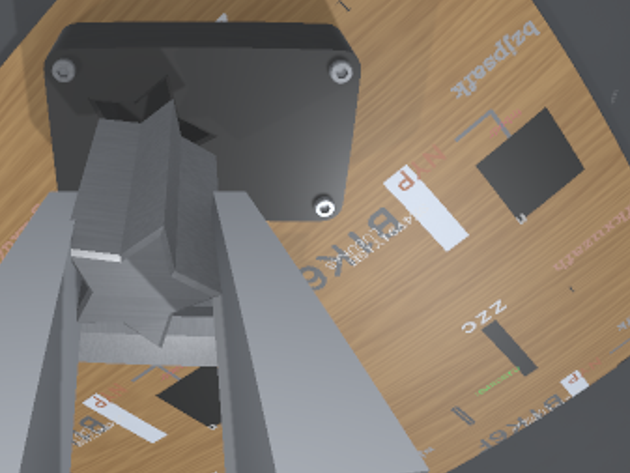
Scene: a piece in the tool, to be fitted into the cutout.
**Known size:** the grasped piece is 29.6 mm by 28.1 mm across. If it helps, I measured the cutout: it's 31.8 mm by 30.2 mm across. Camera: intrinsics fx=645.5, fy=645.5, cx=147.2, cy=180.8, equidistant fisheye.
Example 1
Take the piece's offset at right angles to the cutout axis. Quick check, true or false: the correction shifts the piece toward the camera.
False
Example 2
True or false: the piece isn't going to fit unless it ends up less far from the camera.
False
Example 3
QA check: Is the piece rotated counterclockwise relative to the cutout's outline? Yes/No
No
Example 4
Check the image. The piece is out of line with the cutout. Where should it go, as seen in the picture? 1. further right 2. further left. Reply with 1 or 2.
2
